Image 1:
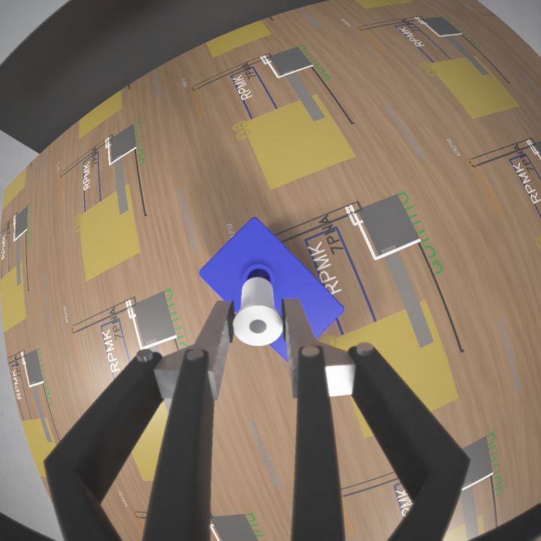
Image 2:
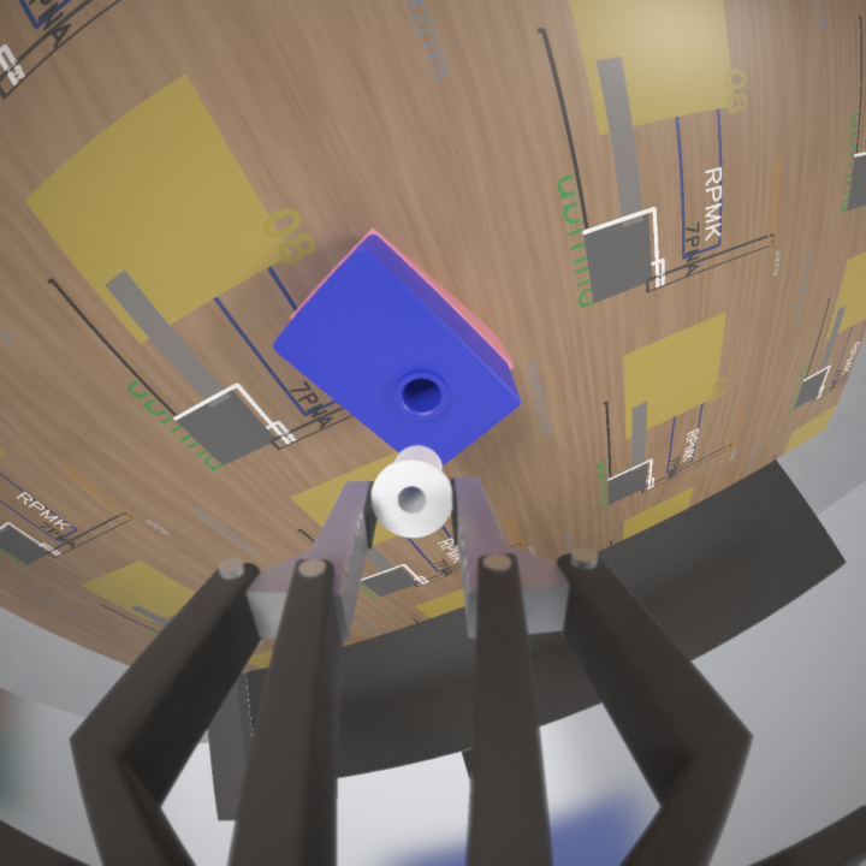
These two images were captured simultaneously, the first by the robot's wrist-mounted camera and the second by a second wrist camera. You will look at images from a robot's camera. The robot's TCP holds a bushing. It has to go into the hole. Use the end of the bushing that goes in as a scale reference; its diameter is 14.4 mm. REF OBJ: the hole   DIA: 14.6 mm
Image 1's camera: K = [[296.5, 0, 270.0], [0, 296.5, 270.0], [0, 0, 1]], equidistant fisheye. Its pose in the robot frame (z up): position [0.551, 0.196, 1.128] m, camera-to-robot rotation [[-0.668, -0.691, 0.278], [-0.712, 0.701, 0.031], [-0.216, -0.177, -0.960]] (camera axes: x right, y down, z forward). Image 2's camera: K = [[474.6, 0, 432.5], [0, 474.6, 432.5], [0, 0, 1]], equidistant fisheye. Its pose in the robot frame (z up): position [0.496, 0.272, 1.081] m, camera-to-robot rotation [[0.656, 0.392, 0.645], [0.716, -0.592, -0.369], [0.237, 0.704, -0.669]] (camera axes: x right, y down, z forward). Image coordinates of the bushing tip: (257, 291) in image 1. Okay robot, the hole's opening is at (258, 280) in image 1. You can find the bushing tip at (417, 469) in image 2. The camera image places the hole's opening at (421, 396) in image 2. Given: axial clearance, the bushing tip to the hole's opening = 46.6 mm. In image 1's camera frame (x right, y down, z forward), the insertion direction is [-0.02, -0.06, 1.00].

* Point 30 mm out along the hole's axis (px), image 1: (257, 285)
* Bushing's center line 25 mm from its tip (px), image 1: (257, 321)
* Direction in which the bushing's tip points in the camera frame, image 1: [-0.04, -0.43, 0.90]
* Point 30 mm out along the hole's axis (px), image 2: (420, 440)
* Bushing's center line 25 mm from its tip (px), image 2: (412, 495)
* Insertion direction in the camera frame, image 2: [-0.01, -0.54, 0.84]
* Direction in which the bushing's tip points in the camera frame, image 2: [0.02, -0.18, 0.98]
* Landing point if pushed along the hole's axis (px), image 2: (420, 395)
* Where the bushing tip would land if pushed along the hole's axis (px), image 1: (259, 281)
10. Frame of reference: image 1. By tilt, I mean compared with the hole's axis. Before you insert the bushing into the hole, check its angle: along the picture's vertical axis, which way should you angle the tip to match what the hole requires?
Down
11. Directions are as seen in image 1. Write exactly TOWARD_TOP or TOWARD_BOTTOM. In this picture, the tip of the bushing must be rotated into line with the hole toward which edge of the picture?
TOWARD_BOTTOM
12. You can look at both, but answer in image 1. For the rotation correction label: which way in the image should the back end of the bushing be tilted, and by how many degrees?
Left, 2°
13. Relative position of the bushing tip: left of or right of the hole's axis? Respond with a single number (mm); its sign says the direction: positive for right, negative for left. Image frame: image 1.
0.5
